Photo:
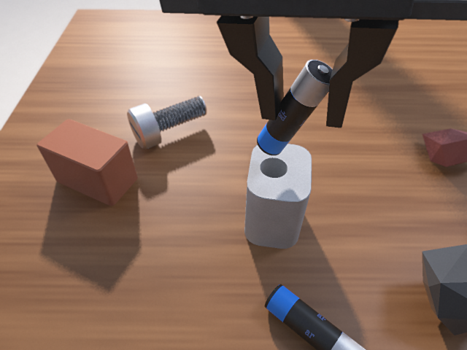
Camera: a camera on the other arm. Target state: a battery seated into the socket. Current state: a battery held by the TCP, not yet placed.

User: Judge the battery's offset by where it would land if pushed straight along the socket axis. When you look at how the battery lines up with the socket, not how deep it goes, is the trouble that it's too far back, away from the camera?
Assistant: Yes
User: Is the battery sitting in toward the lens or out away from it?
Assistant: out
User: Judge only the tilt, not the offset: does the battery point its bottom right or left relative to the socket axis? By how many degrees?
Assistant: 21° left
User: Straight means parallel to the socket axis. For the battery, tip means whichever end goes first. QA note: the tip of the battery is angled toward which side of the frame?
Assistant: Left
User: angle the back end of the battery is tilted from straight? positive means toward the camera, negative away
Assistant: +3°
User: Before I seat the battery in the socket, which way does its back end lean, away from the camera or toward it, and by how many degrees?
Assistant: Toward the camera, by 3 degrees.
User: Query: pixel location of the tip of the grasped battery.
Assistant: (269, 144)
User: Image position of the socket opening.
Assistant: (273, 167)
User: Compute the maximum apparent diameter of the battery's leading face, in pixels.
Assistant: 28
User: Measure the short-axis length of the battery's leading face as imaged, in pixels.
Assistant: 19
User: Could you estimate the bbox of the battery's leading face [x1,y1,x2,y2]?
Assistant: [256, 133, 281, 156]
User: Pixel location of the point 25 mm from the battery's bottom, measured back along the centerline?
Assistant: (292, 112)
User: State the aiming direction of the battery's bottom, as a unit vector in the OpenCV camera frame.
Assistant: [-0.35, 0.53, 0.77]
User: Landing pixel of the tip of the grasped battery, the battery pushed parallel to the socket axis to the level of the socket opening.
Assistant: (267, 163)
